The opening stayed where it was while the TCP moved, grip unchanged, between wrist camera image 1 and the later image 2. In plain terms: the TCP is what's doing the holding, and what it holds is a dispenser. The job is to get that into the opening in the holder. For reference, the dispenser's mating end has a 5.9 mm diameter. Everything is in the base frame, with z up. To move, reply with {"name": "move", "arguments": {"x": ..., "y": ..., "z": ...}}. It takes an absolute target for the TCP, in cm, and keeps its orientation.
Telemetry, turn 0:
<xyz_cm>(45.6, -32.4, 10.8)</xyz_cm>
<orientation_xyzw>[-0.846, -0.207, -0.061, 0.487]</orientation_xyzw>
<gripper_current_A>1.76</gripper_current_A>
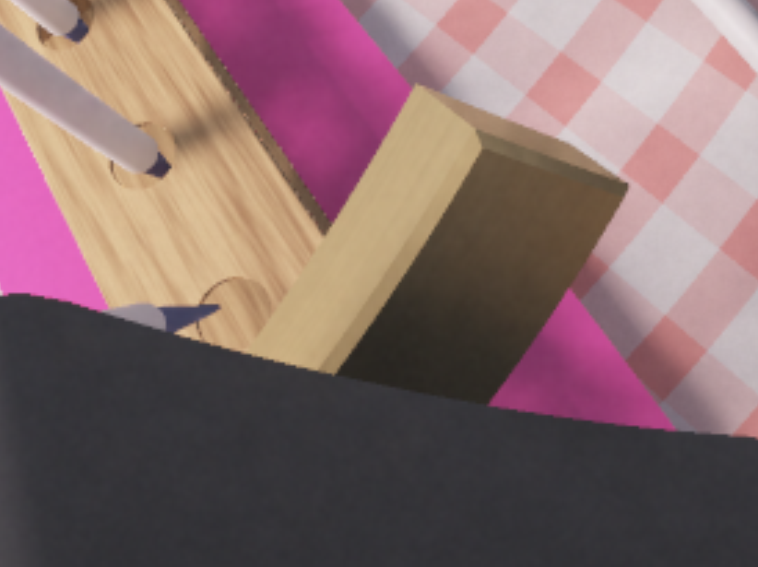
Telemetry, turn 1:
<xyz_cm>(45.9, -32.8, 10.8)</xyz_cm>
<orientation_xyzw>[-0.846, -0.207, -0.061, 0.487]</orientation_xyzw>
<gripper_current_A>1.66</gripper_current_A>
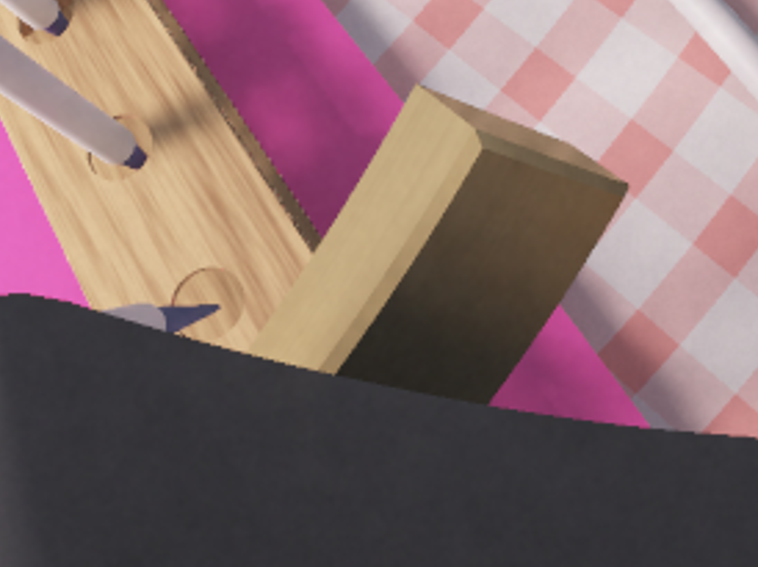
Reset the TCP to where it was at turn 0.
{"name": "move", "arguments": {"x": 45.6, "y": -32.4, "z": 10.8}}
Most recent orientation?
[-0.846, -0.207, -0.061, 0.487]
